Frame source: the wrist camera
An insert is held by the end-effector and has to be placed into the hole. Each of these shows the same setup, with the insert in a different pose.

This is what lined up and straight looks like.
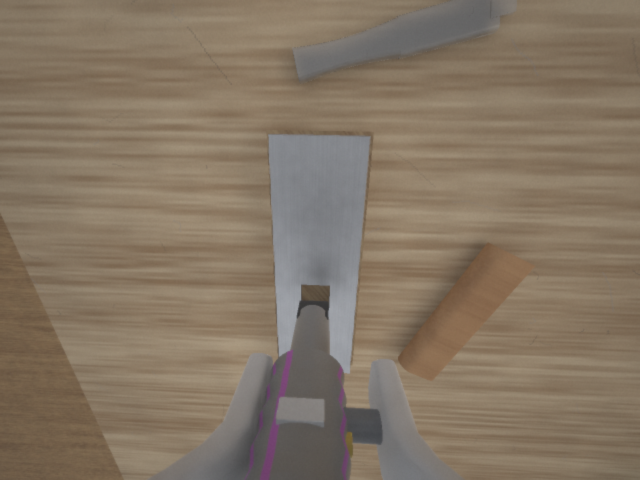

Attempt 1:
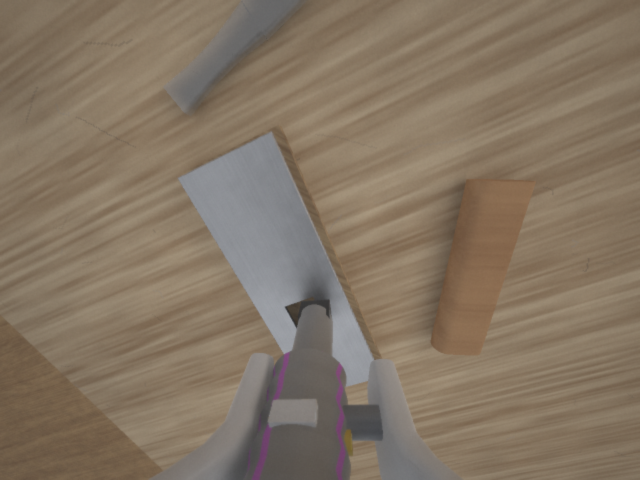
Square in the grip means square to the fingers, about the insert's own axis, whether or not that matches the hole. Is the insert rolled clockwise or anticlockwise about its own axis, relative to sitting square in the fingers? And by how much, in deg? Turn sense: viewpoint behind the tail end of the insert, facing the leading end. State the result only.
anticlockwise, 8.7 deg
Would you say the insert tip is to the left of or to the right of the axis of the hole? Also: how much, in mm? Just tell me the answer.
right, 4.9 mm
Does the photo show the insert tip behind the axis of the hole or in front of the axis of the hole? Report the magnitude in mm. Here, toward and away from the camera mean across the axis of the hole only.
in front, 2.7 mm
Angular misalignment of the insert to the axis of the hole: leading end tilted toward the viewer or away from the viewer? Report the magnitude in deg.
toward, 1.0 deg
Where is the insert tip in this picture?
(317, 310)
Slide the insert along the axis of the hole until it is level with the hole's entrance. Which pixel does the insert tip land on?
(317, 309)
